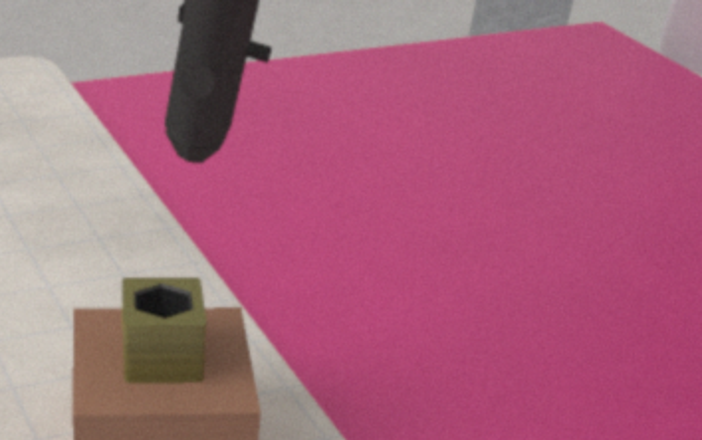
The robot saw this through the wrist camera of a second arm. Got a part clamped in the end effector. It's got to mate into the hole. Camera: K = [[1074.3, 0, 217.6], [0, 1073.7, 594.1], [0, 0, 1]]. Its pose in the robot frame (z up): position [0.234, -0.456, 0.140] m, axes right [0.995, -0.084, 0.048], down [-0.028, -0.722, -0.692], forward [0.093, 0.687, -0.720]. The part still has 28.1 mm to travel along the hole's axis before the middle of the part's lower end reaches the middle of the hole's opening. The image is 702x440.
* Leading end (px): (191,157)
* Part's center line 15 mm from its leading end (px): (210,64)
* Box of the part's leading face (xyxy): [178, 151, 204, 163]
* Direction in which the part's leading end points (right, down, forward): [-0.22, 0.69, 0.69]
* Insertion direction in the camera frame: [-0.05, 0.69, 0.72]
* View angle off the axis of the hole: 59 degrees
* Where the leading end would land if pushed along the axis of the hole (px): (186,307)
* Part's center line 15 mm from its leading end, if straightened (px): (194,62)
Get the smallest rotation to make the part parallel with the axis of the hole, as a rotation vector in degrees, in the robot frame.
[0, -10, 0]
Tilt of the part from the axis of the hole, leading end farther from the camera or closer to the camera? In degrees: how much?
1 degree closer
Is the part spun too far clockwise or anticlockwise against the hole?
clockwise
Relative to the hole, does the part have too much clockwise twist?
Yes.
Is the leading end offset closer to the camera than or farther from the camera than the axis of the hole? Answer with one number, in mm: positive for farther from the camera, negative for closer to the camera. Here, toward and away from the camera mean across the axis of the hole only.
-2
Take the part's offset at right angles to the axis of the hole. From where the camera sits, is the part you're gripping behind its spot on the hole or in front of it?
In front
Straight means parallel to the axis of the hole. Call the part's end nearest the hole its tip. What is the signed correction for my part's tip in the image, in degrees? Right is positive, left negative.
10°
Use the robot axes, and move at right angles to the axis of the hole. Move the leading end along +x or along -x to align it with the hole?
-x
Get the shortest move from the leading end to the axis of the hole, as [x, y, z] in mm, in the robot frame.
[-4.3, 2.3, 0.0]
